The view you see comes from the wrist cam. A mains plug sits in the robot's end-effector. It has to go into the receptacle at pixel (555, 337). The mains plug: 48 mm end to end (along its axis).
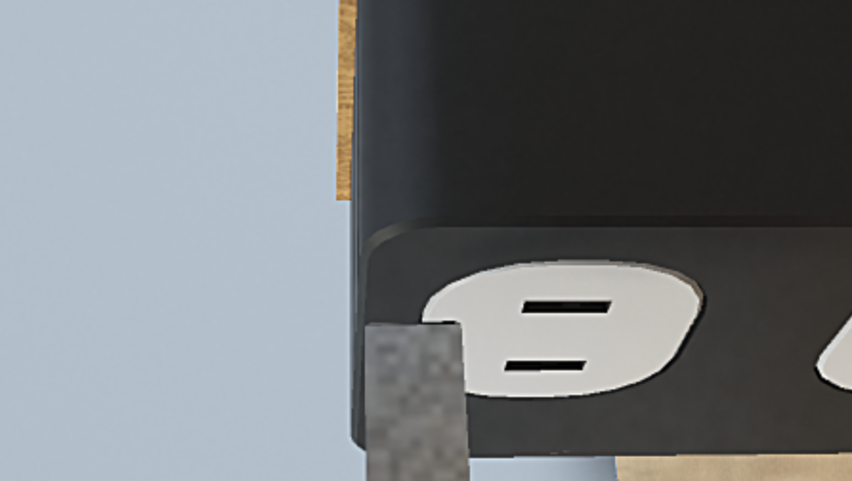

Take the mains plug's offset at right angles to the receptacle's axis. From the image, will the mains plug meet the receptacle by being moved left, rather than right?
No

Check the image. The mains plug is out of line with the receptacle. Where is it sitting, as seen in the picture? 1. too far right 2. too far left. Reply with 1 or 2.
2

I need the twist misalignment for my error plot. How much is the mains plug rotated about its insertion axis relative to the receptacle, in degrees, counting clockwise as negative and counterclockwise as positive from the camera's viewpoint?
3°

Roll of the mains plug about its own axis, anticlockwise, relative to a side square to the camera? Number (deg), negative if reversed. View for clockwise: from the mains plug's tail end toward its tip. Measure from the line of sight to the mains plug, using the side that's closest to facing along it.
-1

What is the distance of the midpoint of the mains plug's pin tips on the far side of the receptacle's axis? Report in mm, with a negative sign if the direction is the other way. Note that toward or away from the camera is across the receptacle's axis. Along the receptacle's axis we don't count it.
-19.4

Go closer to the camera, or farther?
Farther.

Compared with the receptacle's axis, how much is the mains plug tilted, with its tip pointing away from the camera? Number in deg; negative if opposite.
-1

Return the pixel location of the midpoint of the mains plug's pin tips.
[411, 360]

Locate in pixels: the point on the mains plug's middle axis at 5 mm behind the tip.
[414, 431]

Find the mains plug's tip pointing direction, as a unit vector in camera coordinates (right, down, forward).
[-0.03, -0.81, 0.58]

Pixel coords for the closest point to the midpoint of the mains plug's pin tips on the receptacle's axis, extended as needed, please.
[565, 442]

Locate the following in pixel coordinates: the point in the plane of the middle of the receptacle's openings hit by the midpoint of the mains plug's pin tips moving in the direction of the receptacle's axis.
[408, 243]

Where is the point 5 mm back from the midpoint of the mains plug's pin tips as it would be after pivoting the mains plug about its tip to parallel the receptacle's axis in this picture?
[413, 431]
